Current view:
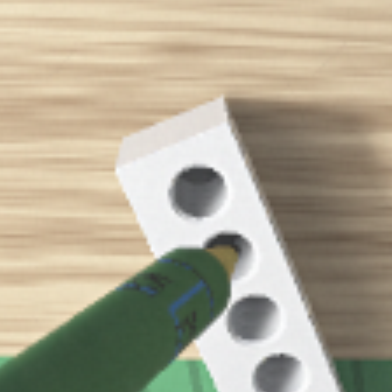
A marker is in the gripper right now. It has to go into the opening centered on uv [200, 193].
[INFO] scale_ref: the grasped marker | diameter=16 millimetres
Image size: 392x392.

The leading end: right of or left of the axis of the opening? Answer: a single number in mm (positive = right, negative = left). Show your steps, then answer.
Leading end at (237, 248), opening at (200, 193)
Gap along the axis ≈ 88.1 mm
Pushed straight in, it lands at (221, 146)
Its miss has a component of 25.7 px right
Scale that way ≈ 3.21 px/mm
Offset = 25.7 / 3.21 = 8.0 mm
Final answer: +8.0
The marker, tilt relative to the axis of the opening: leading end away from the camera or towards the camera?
Away
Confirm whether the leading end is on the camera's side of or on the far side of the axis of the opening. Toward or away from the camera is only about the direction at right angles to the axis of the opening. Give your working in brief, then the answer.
Leading end at (237, 248), opening at (200, 193)
Gap along the axis ≈ 88.1 mm
Pushed straight in, it lands at (221, 146)
Its miss has a component of 44.3 px towards the camera
Scale that way ≈ 3.09 px/mm
Offset = 44.3 / 3.09 = 14.3 mm
Final answer: Camera's side
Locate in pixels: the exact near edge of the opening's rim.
(197, 167)
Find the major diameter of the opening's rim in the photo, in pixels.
55
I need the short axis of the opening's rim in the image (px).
52
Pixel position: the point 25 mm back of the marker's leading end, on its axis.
(194, 283)
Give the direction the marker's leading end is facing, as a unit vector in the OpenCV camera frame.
[0.42, -0.23, 0.88]
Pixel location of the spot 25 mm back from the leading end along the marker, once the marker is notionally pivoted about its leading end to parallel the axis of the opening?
(244, 295)
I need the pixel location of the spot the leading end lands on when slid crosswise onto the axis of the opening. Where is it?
(207, 312)
